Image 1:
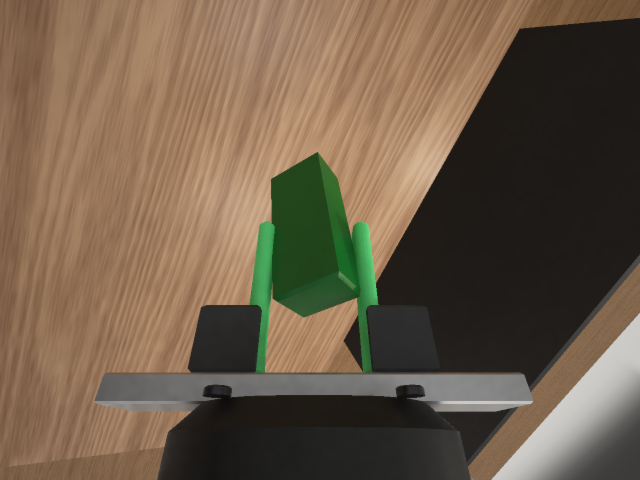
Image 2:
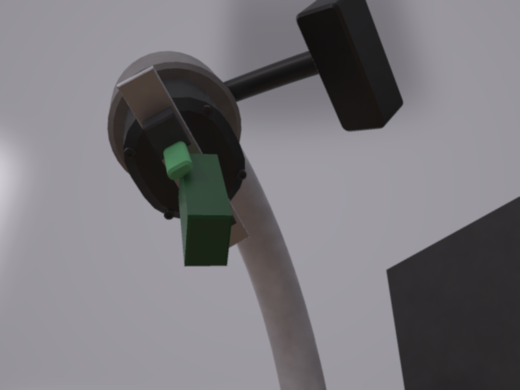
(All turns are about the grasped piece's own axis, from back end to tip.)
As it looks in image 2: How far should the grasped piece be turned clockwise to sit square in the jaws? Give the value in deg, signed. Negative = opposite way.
-32

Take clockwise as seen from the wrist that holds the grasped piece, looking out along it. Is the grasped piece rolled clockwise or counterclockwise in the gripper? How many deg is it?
32° counterclockwise

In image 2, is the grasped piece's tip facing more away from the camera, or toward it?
toward

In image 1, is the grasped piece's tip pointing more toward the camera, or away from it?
away

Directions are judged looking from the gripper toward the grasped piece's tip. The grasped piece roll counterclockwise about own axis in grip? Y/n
yes

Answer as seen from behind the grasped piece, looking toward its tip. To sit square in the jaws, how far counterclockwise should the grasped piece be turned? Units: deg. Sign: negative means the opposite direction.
-32
